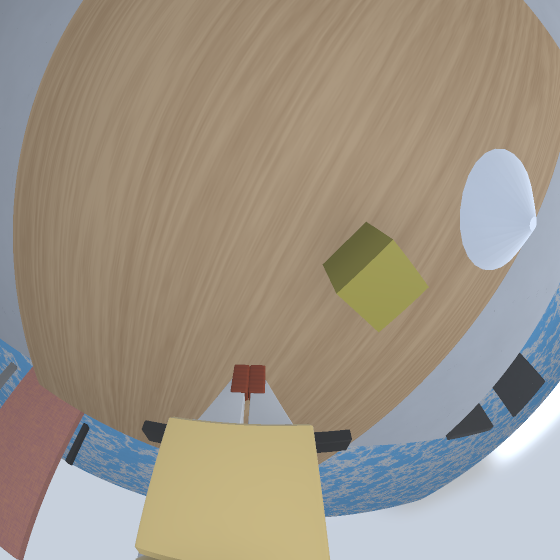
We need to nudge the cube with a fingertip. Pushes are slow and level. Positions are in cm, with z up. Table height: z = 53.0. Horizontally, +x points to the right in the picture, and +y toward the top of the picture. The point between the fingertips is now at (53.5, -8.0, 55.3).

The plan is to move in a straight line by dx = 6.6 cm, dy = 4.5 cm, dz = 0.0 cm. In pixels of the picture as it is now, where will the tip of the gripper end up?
(386, 294)

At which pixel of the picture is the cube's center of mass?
(373, 274)

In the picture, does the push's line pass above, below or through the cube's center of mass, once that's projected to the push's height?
Below it

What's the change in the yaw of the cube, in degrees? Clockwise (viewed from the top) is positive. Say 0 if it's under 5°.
-42
